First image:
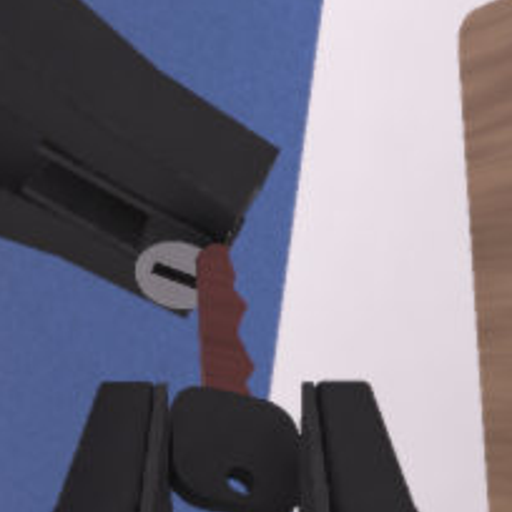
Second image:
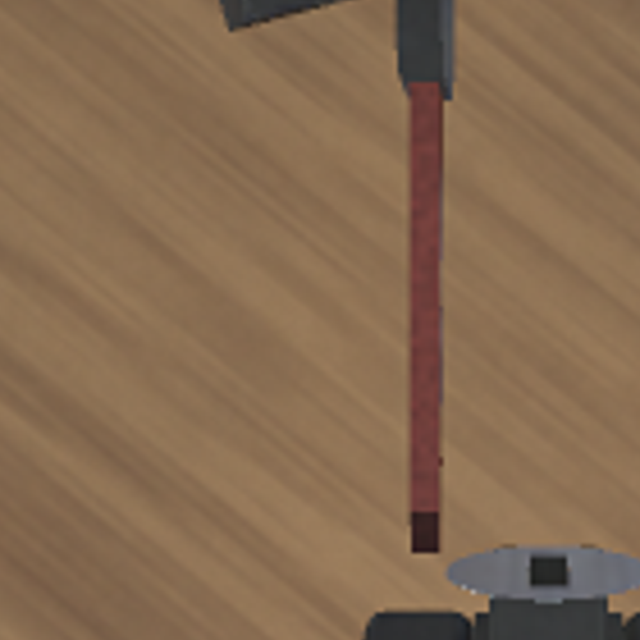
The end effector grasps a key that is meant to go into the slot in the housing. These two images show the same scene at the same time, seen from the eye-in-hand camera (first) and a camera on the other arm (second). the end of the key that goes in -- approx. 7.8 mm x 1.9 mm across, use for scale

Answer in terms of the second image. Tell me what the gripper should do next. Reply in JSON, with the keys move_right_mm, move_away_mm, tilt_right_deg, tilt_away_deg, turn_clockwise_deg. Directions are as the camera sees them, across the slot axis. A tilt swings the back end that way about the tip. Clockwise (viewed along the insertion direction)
{"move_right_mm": 8.2, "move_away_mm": -4.4, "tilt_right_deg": -1, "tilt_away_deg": -10, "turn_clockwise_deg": 0}
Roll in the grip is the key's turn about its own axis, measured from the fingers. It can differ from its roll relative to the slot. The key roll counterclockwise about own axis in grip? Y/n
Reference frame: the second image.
no
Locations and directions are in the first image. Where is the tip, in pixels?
(219, 249)
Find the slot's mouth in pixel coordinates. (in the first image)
(177, 276)
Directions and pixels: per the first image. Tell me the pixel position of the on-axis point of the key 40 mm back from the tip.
(234, 452)
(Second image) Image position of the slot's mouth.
(548, 572)
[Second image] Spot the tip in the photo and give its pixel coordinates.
(427, 551)
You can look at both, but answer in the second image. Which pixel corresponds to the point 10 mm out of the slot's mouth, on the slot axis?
(548, 424)
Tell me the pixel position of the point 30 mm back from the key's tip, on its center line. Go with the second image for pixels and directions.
(426, 103)
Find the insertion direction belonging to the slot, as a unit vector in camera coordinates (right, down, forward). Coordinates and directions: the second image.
[0.00, 0.96, 0.29]
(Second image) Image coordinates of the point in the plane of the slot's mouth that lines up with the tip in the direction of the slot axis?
(427, 556)
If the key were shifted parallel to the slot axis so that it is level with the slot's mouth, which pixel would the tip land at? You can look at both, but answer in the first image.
(220, 247)
